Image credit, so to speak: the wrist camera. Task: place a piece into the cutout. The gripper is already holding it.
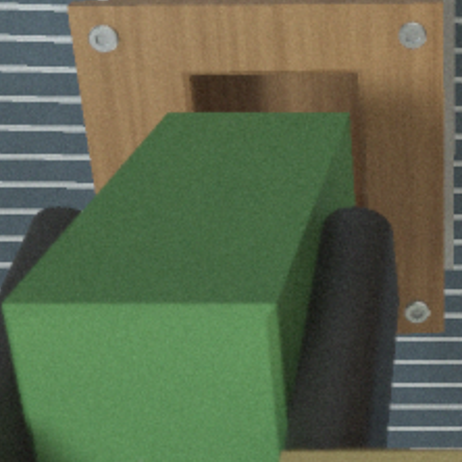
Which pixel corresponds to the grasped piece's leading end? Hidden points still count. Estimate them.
(267, 193)
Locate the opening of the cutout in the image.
(279, 153)
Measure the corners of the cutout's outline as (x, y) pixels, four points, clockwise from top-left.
(188, 77), (357, 74), (363, 223), (204, 227)
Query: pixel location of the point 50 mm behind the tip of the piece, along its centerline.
(182, 364)
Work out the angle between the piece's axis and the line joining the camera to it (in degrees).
27°
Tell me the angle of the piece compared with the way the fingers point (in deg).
19°
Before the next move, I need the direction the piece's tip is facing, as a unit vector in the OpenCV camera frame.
[0.00, -0.39, 0.92]
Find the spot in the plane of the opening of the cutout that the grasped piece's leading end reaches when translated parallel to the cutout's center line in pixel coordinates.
(281, 139)
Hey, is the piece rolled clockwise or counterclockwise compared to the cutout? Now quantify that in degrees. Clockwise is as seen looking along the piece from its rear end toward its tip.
counterclockwise, 1°
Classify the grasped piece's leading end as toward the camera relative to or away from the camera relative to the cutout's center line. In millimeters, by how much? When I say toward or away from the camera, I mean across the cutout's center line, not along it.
toward, 3 mm
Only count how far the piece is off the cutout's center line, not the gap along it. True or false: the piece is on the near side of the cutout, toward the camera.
True
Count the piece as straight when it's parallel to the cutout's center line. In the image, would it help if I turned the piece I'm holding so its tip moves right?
No
